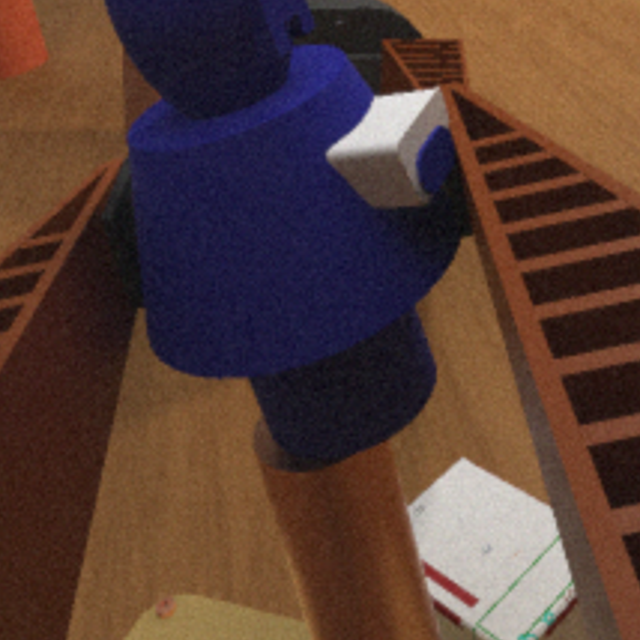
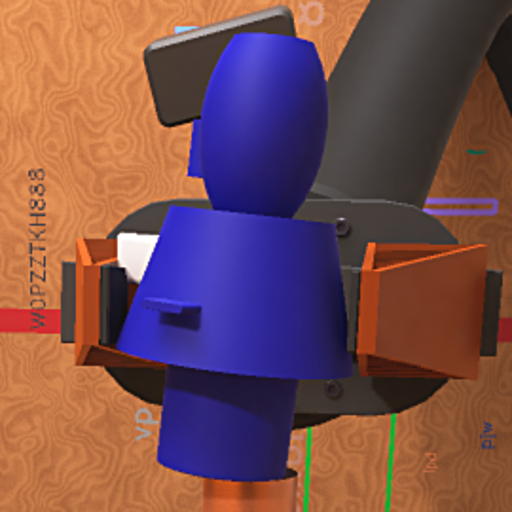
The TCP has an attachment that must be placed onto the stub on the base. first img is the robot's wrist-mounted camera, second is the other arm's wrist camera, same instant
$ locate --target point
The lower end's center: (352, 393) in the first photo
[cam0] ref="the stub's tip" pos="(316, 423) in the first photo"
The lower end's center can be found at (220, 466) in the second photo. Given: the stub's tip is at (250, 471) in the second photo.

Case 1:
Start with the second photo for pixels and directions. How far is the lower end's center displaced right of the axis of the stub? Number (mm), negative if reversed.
-6.1

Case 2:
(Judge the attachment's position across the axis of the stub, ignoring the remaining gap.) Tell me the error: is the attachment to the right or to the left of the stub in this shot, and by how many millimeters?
To the left, 6.1 millimeters

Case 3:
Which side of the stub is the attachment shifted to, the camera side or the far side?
The camera side, 2.5 mm.

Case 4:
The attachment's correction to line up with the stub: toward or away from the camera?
Away

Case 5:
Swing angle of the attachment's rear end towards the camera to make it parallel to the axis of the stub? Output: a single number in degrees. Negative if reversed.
0

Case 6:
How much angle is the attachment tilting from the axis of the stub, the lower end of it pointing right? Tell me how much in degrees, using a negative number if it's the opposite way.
-5

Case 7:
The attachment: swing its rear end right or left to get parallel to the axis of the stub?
left
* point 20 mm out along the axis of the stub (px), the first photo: (283, 304)
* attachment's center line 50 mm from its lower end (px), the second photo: (252, 216)
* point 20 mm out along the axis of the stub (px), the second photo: (253, 375)
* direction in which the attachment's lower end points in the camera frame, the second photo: [-0.11, 0.96, 0.27]
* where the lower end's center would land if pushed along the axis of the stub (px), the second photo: (220, 473)
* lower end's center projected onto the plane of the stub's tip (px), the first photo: (354, 401)

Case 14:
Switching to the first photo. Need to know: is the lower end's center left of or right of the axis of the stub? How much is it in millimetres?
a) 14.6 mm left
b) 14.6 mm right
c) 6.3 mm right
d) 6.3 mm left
c

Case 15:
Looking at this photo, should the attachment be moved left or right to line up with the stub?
It should be moved left.
